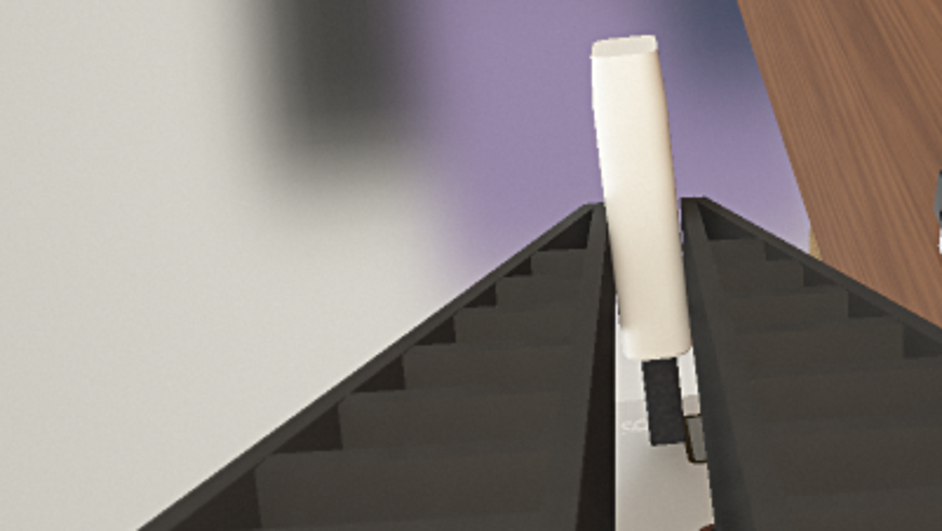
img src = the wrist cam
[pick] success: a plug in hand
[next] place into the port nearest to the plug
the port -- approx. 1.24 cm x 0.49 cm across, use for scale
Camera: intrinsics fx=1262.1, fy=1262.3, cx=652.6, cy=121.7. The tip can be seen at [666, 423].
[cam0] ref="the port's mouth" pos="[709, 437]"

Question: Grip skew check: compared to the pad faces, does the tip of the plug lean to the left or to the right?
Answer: Right

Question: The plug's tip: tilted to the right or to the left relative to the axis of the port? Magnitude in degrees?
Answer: Right, 2°

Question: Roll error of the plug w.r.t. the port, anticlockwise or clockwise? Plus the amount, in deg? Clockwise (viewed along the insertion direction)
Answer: Clockwise, 2°

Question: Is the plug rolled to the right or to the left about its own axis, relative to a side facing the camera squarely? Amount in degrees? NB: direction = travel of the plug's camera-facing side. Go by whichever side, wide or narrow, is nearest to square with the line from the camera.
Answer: Left, 1°

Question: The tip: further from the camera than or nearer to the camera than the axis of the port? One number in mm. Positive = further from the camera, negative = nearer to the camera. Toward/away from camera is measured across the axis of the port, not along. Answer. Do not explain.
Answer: -0.5
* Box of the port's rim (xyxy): [686, 415, 733, 461]
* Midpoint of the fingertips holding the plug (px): [647, 243]
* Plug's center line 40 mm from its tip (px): [633, 124]
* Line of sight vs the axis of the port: 64°
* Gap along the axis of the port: 2.6 mm
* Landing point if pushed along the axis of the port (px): [668, 441]
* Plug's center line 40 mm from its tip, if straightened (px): [645, 122]
